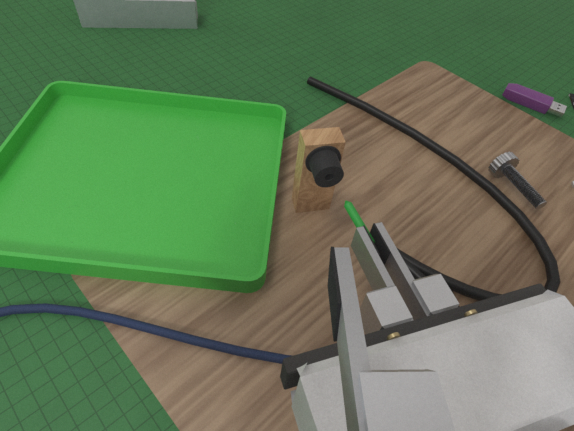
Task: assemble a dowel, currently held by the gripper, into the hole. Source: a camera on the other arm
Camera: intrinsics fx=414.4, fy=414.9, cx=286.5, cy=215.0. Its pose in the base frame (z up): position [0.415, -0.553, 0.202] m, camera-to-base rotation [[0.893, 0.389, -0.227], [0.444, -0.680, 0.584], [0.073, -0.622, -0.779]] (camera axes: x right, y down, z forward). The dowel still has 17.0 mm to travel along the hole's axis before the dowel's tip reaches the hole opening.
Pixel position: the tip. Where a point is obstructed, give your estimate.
(345, 201)
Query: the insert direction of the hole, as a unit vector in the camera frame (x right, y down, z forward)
[-0.20, -0.77, 0.60]
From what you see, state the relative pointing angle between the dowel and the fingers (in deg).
5.3°
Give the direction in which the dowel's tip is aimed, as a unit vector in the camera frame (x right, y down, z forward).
[-0.37, -0.77, 0.52]
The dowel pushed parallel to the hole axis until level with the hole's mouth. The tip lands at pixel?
(336, 177)
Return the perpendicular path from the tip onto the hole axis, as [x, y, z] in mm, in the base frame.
[-3.2, -2.5, 0.4]
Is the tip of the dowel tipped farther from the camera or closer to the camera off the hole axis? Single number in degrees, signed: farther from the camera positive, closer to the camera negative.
-6.4
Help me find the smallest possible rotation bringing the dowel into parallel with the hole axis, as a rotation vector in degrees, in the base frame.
[-2, -2, -10]
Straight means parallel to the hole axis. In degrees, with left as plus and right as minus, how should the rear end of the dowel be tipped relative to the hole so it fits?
+8.5°
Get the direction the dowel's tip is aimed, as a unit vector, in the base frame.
[-0.75, 0.66, 0.04]
